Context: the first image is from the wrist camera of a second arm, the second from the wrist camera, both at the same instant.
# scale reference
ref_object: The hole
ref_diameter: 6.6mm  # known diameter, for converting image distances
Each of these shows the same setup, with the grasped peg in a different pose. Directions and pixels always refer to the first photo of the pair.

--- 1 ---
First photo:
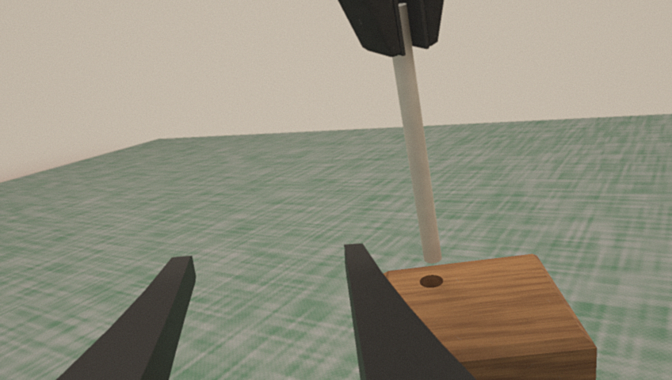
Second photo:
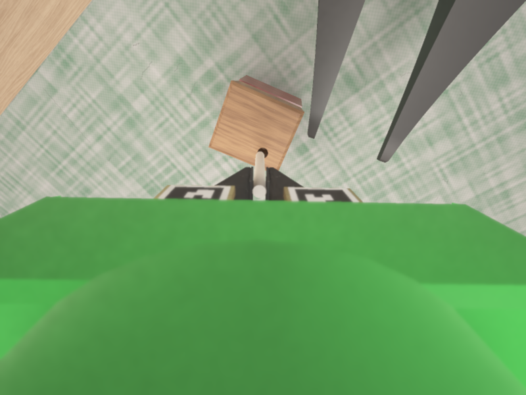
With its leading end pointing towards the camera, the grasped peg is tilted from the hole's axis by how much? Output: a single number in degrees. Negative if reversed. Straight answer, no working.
-3

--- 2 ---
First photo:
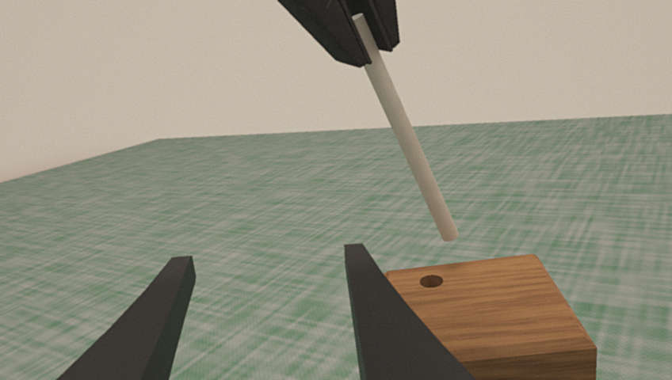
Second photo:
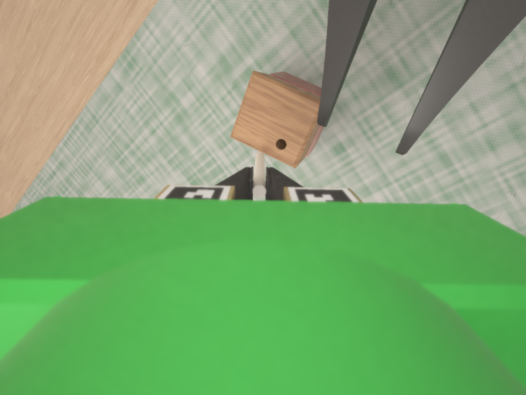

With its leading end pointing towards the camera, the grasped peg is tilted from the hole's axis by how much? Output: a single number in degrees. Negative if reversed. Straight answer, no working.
-8

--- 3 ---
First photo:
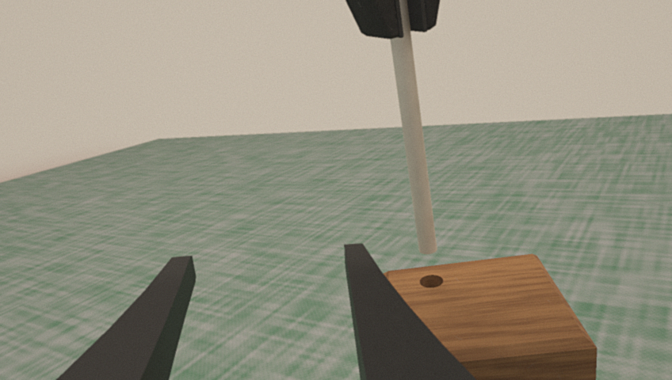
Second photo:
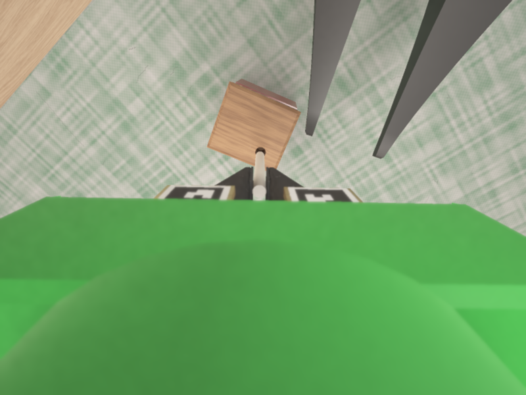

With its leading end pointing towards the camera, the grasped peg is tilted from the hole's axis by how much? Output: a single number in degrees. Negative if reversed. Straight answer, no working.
-1

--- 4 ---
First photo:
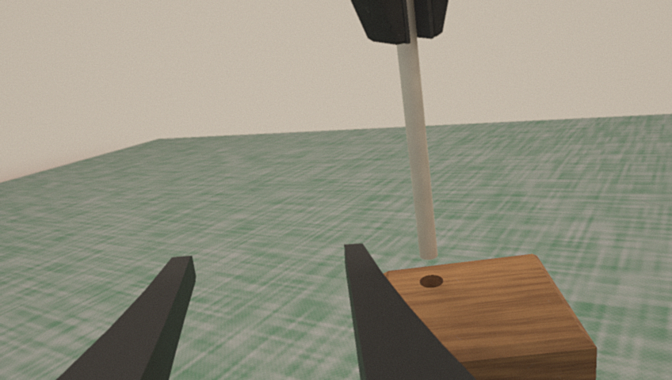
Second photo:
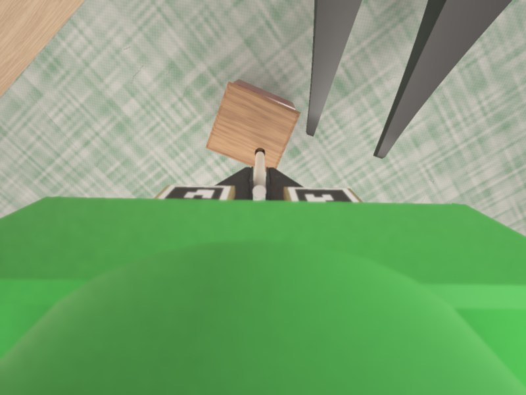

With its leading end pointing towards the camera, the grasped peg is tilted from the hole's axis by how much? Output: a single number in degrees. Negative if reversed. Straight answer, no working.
0

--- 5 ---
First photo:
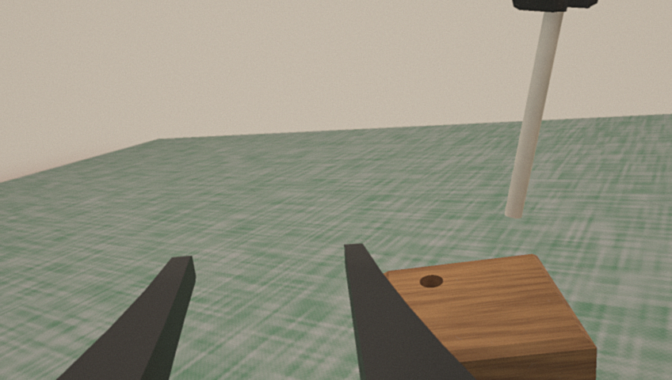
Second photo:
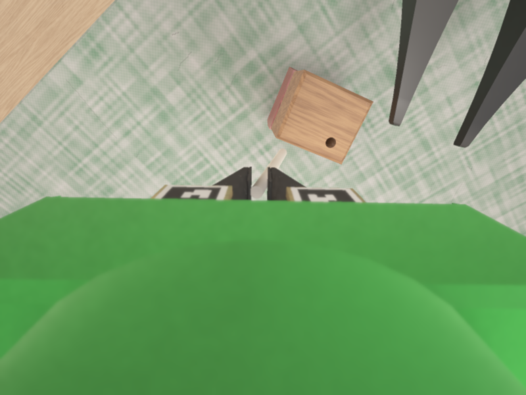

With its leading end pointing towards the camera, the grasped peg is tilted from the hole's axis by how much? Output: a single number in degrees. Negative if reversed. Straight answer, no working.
8
